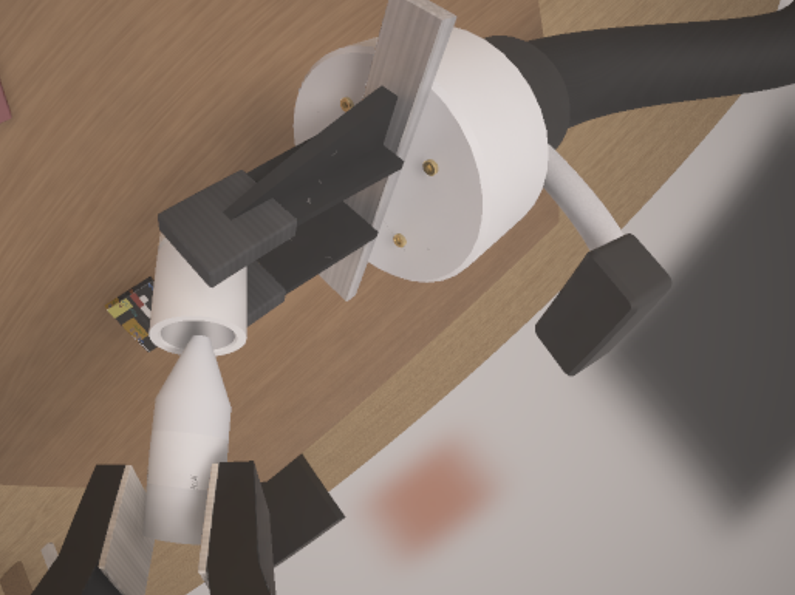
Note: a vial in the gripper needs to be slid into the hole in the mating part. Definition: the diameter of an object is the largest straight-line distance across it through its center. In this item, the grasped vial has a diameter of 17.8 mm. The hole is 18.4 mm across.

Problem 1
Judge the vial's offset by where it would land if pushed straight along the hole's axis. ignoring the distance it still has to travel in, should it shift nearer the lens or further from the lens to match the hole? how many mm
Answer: further from the lens, 2.2 mm
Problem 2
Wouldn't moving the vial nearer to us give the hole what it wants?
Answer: No
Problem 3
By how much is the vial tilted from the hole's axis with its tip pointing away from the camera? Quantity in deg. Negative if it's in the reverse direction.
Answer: -8
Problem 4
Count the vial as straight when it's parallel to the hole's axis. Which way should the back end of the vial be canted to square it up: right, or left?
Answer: It should be canted right.
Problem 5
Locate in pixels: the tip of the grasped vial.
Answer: (201, 338)
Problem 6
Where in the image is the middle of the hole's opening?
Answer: (197, 338)
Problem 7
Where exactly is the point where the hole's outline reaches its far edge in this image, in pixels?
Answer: (197, 352)
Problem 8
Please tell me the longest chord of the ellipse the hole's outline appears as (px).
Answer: 74
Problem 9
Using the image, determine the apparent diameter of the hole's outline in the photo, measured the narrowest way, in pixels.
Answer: 31
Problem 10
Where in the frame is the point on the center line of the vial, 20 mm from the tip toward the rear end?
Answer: (191, 421)
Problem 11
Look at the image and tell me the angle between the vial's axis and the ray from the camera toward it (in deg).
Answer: 74
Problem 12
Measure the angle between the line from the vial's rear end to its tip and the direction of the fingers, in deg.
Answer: 37
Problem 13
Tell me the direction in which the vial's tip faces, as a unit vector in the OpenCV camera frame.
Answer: [0.04, -0.93, 0.37]
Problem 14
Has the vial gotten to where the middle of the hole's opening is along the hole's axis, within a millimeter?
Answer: Yes
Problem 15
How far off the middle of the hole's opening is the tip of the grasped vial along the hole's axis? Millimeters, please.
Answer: 0.9 mm
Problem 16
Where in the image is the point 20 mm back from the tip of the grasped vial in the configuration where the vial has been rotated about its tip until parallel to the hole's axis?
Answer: (199, 419)
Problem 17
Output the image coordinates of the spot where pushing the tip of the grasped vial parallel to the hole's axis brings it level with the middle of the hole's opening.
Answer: (201, 334)
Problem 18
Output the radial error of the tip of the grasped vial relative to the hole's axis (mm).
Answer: 2.3
